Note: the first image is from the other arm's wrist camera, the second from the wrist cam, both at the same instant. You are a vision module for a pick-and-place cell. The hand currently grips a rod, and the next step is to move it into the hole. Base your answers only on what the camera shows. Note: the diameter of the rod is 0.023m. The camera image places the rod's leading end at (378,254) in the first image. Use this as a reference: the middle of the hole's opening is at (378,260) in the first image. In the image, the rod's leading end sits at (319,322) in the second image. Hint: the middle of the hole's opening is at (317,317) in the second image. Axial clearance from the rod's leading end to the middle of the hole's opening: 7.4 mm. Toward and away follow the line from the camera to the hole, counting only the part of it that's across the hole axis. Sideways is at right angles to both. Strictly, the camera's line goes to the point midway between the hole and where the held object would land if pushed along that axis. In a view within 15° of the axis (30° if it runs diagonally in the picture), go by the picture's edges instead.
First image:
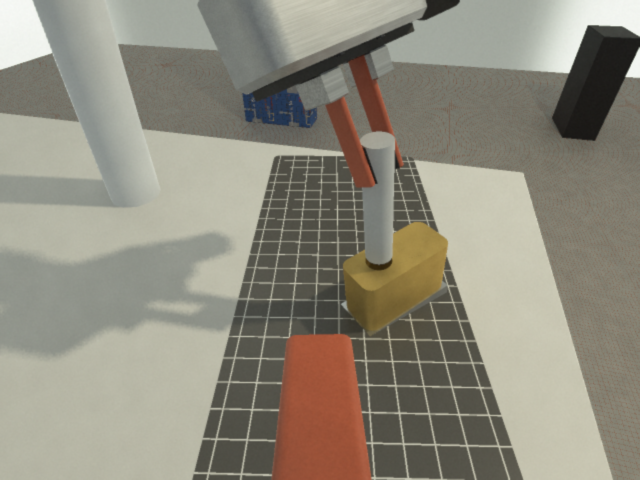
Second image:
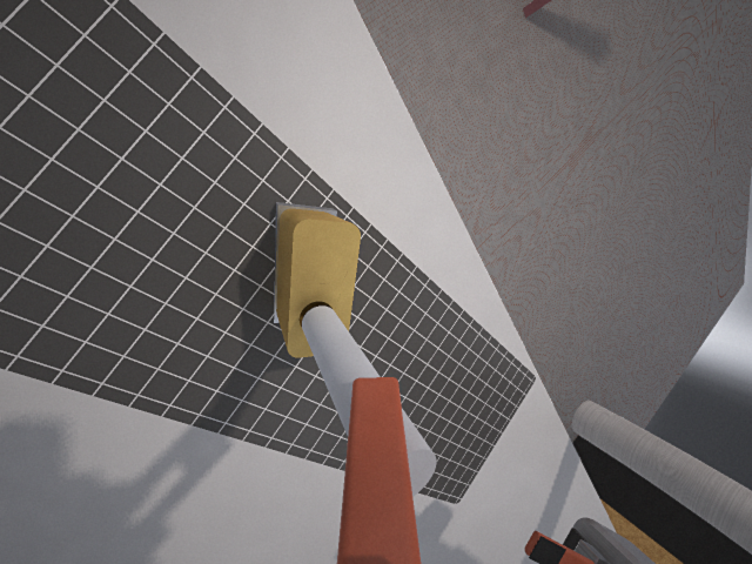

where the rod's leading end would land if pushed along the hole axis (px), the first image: (378,260)
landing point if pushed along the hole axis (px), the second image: (317,317)
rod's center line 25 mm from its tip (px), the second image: (331,342)
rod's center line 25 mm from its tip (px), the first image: (378,232)
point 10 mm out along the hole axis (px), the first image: (378,252)
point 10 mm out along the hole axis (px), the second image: (321,324)
